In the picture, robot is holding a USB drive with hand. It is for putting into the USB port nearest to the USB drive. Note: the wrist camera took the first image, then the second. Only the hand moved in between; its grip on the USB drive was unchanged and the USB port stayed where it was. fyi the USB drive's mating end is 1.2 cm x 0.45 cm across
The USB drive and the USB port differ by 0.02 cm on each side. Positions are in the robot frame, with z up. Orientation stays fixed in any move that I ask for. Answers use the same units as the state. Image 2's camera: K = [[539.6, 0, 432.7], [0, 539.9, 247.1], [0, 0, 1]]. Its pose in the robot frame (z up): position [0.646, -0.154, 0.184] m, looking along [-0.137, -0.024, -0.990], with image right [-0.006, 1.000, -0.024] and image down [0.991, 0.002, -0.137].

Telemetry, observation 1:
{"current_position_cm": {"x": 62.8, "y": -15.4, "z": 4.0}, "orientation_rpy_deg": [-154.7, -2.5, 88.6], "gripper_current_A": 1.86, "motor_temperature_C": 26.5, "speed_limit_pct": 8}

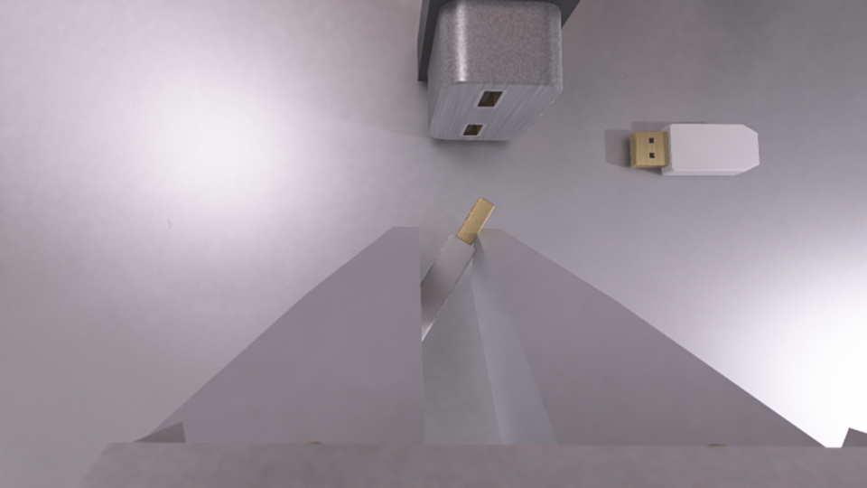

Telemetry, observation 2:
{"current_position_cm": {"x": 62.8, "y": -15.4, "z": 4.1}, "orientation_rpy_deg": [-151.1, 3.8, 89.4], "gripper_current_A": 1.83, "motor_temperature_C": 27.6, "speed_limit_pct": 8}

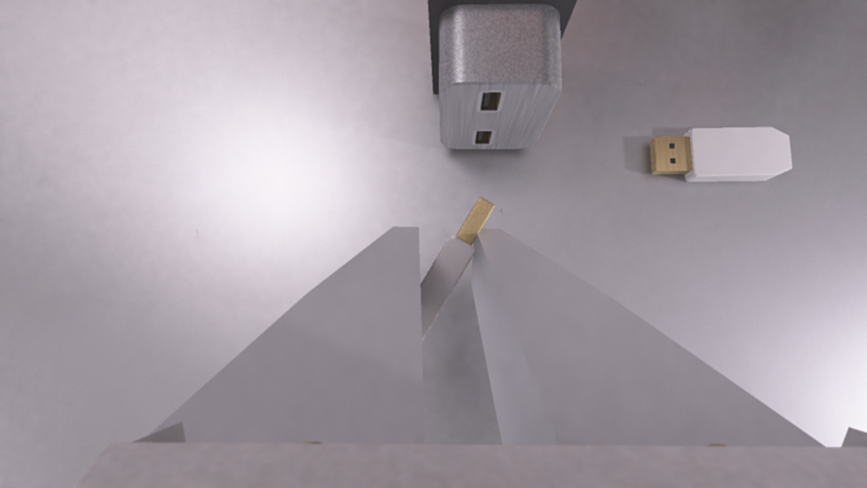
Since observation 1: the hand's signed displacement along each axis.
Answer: {"x": 0.0, "y": 0.0, "z": 0.1}

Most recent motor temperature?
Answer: 27.6 C

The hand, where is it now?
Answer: {"x": 62.8, "y": -15.4, "z": 4.1}
